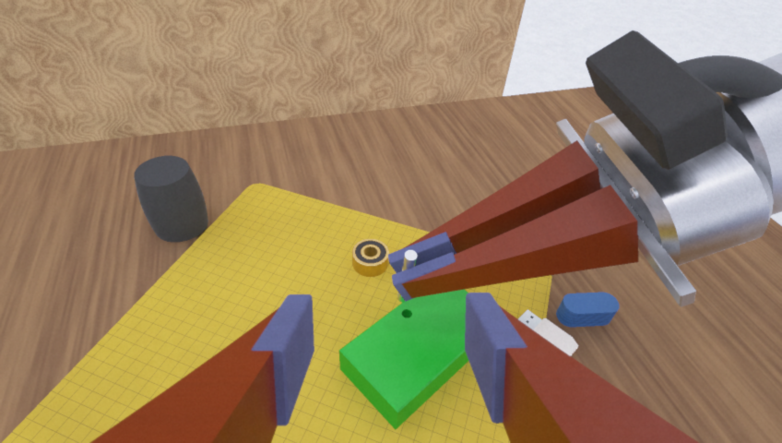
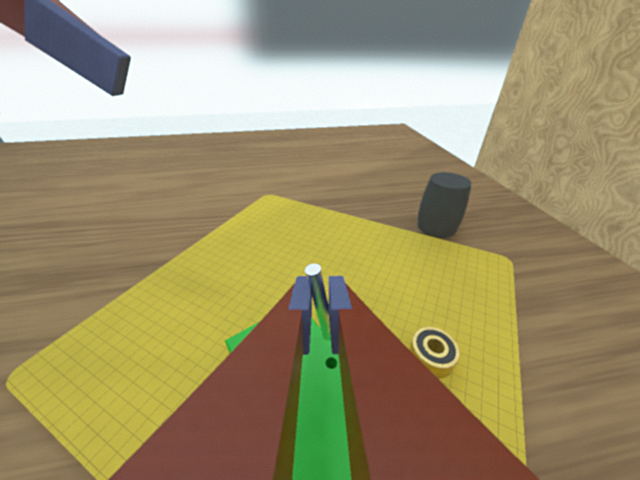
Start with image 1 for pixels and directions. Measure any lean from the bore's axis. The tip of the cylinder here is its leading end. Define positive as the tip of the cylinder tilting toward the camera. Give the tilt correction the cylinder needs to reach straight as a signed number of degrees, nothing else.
9

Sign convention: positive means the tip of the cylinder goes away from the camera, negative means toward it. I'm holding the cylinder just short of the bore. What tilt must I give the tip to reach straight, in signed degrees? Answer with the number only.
-9

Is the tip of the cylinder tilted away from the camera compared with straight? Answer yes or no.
yes

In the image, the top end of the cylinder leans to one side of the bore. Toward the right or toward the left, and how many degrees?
Toward the right, 2°

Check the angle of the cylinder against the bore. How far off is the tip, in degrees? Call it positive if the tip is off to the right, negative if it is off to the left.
-2°

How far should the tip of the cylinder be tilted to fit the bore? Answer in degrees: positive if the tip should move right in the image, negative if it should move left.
+2°

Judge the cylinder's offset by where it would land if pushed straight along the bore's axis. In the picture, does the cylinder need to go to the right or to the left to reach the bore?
It needs to go to the right.

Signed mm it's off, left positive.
4 mm

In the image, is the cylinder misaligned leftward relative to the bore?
Yes

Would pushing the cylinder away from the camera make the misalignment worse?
No

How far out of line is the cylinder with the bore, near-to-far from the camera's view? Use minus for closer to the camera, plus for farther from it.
-3 mm
